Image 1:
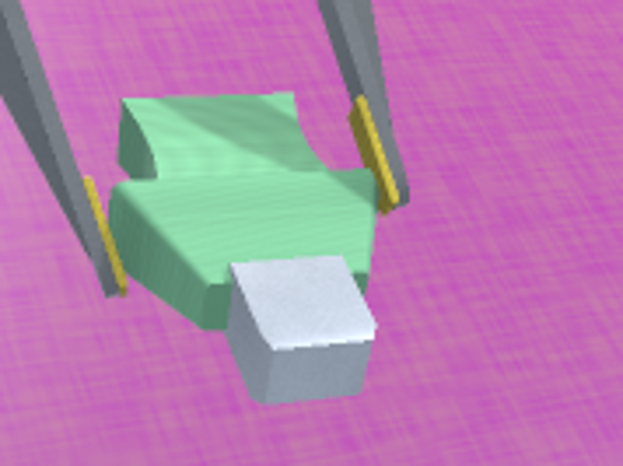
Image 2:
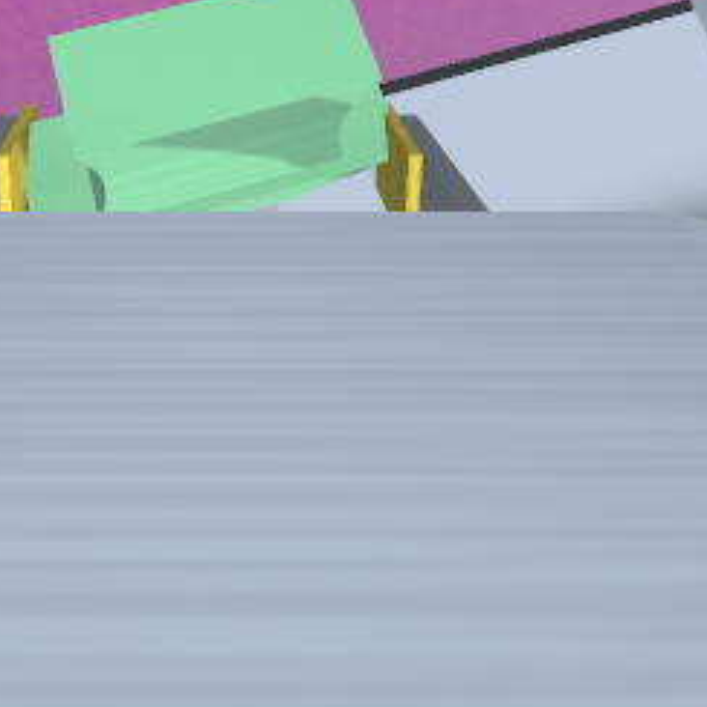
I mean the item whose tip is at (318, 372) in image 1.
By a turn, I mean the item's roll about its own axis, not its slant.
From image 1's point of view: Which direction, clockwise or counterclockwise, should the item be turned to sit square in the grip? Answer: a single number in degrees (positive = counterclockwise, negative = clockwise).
16

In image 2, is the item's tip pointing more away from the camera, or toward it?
Away

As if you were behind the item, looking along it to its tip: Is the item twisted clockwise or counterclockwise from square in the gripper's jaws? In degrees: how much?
16 deg counterclockwise

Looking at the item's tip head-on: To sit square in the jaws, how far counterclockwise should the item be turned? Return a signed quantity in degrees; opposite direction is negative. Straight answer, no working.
16
